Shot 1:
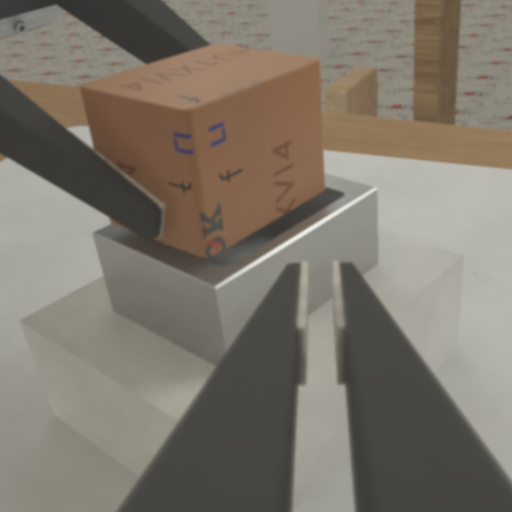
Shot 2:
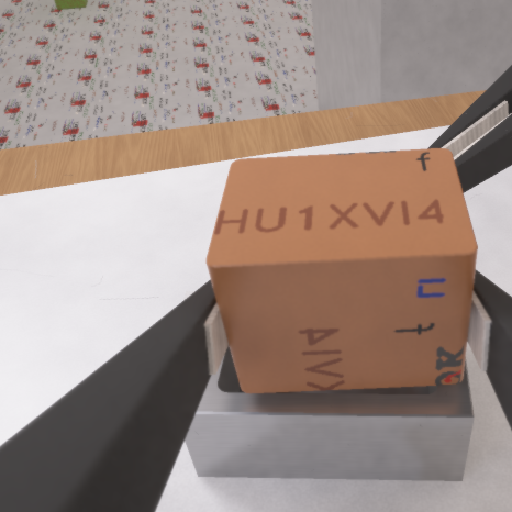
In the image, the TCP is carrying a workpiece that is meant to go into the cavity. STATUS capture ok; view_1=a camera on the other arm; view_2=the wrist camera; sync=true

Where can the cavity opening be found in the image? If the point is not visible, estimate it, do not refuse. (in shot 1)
[240, 209]
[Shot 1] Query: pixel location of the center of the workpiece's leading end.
[221, 204]
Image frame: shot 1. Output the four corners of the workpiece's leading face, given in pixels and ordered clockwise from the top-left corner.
[106, 222], [231, 162], [328, 188], [207, 260]
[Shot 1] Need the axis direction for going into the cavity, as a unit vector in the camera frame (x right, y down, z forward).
[0.06, 0.83, 0.55]
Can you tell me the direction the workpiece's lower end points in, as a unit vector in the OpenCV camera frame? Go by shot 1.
[0.04, 0.84, 0.54]
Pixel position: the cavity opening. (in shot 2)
[331, 330]
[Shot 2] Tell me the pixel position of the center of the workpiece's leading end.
[350, 327]
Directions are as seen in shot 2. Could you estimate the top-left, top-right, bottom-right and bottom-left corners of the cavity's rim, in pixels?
[243, 278], [428, 279], [438, 394], [215, 392]
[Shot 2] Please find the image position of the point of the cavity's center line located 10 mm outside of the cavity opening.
[329, 304]
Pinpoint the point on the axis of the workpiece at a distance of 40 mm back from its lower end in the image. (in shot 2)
[341, 203]
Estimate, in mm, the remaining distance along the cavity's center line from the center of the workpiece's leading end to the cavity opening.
3.5 mm
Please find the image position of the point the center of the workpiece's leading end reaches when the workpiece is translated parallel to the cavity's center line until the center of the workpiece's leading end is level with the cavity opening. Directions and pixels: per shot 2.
[350, 336]
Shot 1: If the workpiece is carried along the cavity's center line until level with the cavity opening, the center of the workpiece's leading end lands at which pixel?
[222, 214]
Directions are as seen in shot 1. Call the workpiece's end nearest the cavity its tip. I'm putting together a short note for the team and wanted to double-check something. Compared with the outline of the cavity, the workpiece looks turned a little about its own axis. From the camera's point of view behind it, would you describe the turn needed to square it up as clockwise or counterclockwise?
Clockwise
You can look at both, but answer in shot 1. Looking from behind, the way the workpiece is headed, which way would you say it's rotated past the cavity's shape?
Counterclockwise.
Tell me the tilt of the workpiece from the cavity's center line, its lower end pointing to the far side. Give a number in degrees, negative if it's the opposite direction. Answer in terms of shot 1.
-1
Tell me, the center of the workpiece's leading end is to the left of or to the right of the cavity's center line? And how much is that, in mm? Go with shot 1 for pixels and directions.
Left, 5.6 mm
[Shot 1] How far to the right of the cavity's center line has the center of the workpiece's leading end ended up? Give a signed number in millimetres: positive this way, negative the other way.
-5.6
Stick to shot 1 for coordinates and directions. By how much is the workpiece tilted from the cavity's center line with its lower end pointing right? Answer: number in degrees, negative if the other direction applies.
-1
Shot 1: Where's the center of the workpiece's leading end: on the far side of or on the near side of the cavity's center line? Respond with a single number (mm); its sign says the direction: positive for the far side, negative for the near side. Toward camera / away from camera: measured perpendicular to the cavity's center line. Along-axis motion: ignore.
-2.0
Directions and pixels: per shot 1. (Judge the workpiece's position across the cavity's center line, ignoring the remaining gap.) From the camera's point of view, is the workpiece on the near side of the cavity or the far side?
The near side.
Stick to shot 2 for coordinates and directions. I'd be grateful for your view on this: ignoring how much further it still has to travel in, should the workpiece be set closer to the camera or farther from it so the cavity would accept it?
farther
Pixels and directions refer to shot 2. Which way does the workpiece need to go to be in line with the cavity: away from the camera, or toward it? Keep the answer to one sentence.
It needs to go away from the camera.
